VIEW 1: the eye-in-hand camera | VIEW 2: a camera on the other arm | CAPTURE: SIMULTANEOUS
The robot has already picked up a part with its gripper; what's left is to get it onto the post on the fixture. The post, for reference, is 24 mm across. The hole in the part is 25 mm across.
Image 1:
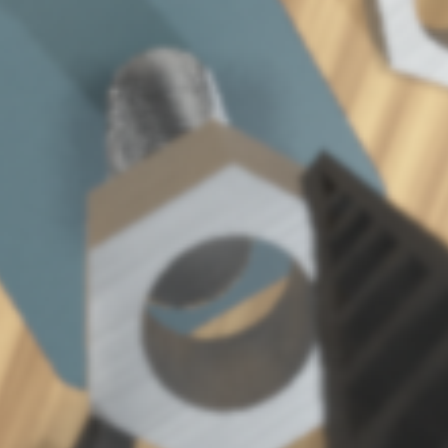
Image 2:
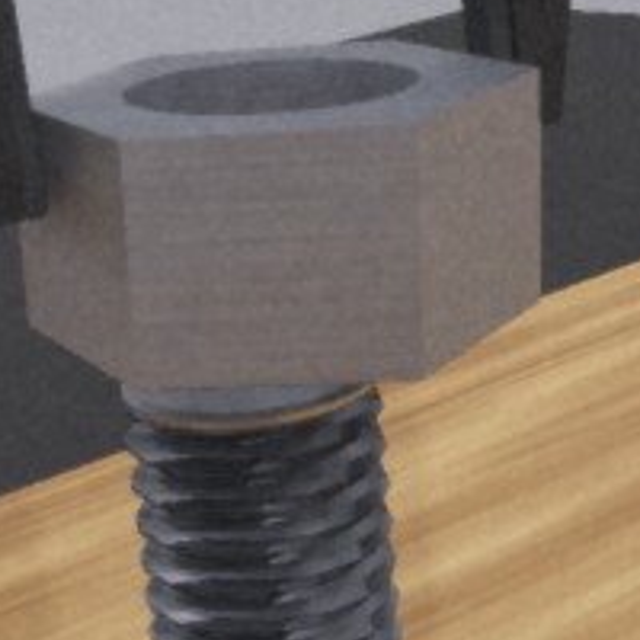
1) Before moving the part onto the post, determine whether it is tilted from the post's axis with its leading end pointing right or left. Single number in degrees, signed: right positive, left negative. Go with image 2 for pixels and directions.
-2.7
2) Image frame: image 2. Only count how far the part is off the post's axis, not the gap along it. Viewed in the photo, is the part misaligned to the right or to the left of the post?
Right
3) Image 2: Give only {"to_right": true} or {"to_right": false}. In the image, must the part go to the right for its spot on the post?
{"to_right": false}
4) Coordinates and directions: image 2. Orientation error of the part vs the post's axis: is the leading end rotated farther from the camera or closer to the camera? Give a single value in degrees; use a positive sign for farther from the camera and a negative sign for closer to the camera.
-0.6
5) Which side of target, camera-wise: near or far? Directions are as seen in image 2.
Near.
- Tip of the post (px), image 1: (182, 241)
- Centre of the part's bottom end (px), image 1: (212, 258)
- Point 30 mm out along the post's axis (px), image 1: (198, 344)
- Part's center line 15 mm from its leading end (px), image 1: (225, 305)
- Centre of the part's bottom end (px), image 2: (279, 316)
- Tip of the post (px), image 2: (247, 368)
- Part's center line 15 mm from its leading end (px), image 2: (271, 148)
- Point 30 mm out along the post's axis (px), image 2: (212, 36)
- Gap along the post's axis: 5 mm
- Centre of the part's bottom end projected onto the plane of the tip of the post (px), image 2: (285, 374)
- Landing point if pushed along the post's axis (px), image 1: (208, 242)
